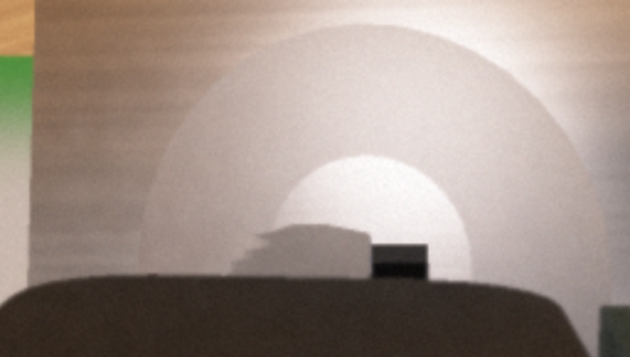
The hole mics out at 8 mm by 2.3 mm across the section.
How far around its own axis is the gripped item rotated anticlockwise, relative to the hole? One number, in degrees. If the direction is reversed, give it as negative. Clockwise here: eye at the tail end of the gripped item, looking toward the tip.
-2

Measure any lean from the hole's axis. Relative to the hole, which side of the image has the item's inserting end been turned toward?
Left

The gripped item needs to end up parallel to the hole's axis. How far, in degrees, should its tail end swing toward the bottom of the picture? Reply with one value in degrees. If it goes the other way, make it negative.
-7

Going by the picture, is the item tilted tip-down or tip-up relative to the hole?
tip-up

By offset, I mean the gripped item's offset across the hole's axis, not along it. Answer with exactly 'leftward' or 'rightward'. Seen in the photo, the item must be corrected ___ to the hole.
rightward

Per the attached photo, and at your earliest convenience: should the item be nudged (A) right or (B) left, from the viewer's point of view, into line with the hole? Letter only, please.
A

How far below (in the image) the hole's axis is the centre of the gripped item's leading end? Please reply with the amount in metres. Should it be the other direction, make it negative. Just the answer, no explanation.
-0.0017

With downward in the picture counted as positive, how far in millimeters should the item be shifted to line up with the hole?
+1.7 mm
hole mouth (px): x=367, y=262
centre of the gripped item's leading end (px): x=311, y=239
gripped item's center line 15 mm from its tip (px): x=296, y=287
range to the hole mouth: 9.8 cm
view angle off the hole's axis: 7°

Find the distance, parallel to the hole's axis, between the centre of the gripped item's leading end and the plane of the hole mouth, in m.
Hard to tell from nearly end-on: roughly 0.0000 to 0.0080 m. A look from the side would help.
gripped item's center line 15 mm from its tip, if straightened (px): x=271, y=252
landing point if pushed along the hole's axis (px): x=323, y=235
